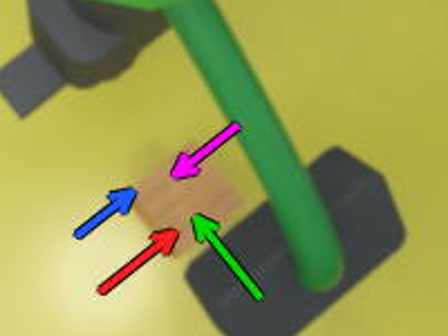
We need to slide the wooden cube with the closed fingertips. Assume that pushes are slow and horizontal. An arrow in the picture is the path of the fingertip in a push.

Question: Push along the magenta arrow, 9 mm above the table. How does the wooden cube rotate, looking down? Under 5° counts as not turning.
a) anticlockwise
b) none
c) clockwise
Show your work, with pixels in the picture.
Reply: The push goes from (236, 126) to (176, 174).
In the picture, it goes mostly left.
The center of mass is at (182, 201).
The push's line passes above the center of mass.
Pushing left, above the center of mass, turns it counterclockwise.
Answer: a
